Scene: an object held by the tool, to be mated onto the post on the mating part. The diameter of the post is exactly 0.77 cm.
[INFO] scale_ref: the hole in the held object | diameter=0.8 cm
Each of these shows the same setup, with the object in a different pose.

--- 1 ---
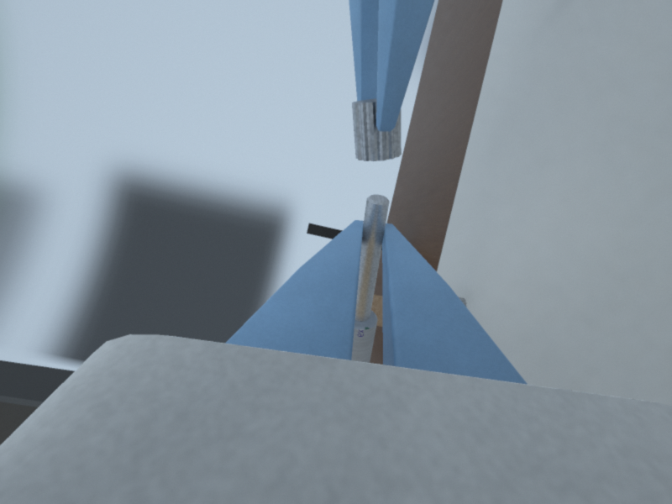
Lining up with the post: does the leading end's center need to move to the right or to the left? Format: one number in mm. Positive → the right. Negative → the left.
2.0

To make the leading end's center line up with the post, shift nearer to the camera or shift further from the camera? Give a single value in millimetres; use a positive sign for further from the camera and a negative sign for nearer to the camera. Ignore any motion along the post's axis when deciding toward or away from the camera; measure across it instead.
-5.2

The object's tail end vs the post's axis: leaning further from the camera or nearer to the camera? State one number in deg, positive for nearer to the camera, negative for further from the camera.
-3
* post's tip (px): (378, 197)

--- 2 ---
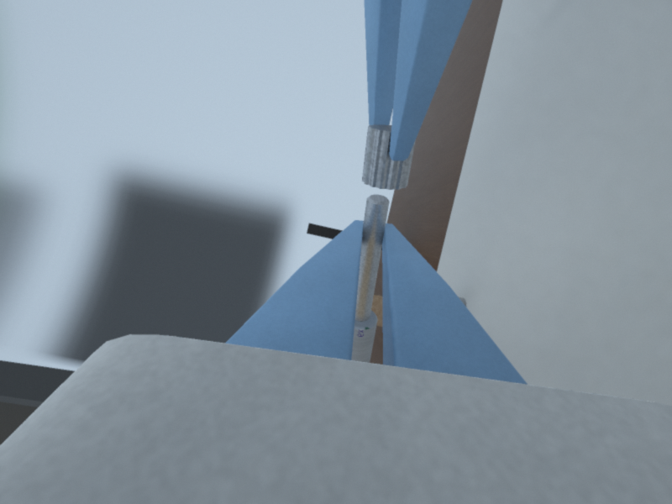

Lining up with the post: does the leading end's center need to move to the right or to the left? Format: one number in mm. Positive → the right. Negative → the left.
-1.2

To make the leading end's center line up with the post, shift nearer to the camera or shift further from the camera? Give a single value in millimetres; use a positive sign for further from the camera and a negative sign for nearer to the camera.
-0.3

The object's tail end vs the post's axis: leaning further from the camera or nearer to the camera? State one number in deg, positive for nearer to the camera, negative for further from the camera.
-3
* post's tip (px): (378, 197)

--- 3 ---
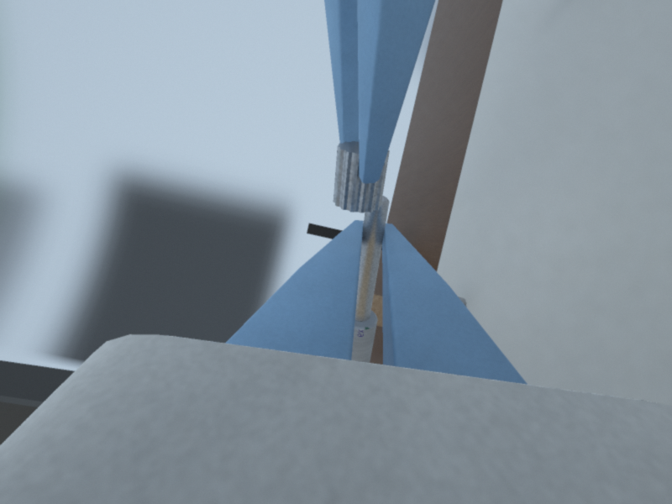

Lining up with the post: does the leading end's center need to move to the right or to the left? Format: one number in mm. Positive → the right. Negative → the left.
6.6

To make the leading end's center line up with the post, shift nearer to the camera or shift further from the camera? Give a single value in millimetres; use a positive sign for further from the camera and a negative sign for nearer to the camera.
9.5

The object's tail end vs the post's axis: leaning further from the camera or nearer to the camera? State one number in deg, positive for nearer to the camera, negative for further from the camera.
0
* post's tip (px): (378, 197)

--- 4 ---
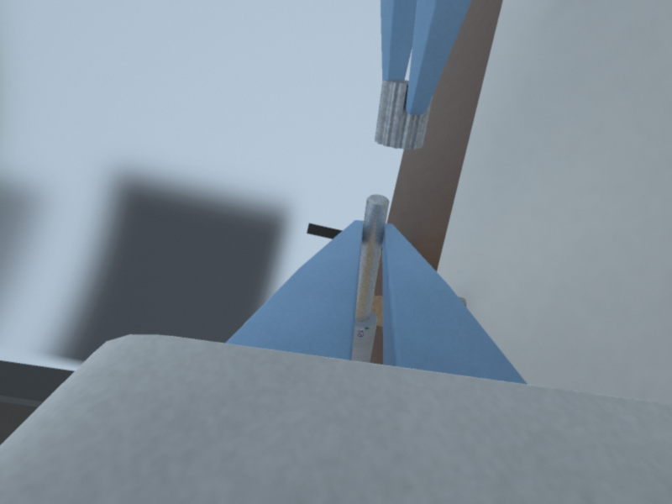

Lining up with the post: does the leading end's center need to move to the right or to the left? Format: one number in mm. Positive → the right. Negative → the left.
-3.6

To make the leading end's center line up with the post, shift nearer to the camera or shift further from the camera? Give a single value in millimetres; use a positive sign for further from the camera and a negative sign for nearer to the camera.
-1.7

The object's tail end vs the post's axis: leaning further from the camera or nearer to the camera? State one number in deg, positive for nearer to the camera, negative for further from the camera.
0
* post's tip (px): (378, 197)

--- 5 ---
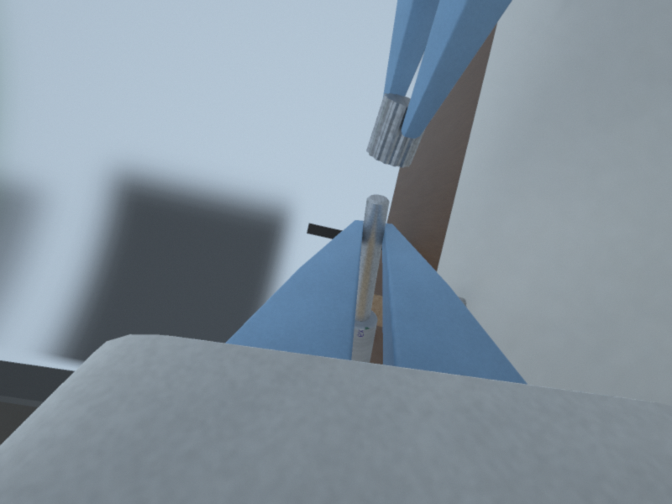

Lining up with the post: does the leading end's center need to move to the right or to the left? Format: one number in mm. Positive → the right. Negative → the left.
-1.2

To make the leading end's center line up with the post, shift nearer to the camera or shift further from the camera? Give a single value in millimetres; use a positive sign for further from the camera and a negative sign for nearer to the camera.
-2.0

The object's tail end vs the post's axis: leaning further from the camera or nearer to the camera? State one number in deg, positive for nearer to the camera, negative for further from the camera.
4
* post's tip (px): (378, 197)

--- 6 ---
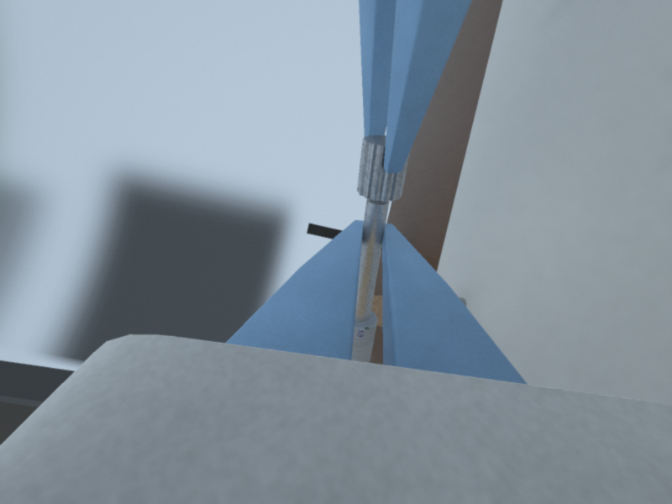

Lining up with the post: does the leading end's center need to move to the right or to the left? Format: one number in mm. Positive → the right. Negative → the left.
0.0

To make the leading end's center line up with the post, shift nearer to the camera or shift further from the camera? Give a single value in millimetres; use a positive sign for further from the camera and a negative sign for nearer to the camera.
0.0

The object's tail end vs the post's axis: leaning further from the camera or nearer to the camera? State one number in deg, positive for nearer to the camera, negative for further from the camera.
0
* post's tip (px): (378, 197)

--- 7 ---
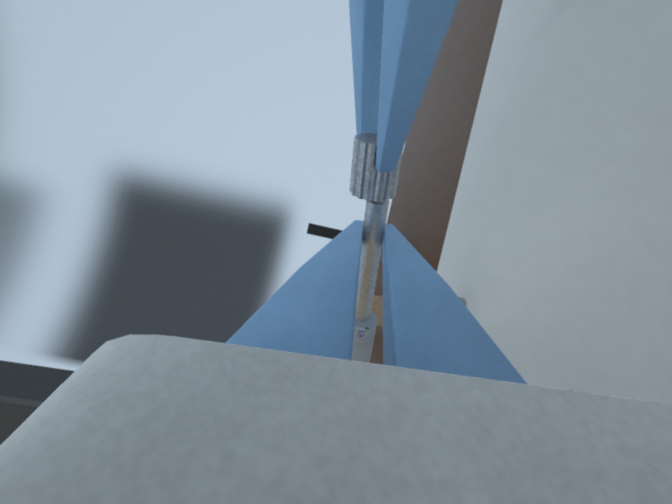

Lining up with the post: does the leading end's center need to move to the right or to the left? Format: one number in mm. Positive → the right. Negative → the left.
2.2

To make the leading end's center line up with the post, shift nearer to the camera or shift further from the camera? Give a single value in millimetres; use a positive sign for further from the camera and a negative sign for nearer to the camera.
3.4

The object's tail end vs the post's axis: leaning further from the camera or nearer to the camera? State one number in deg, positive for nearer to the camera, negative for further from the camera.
1
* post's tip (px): (378, 197)
